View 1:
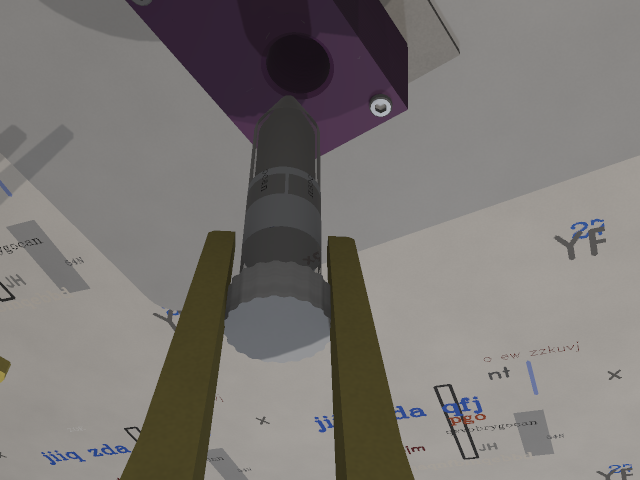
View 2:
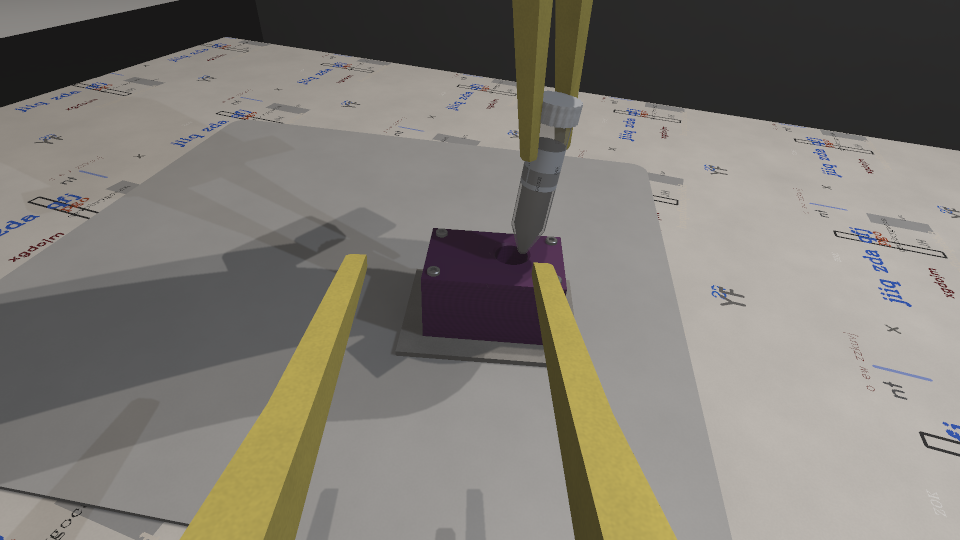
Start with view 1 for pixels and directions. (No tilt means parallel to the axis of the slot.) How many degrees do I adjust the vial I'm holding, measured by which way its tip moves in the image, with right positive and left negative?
6°
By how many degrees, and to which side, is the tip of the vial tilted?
6° to the left
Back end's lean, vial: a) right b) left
a
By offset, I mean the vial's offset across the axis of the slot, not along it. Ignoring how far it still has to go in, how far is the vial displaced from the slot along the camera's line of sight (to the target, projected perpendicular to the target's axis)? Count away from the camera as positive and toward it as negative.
+7.7 mm
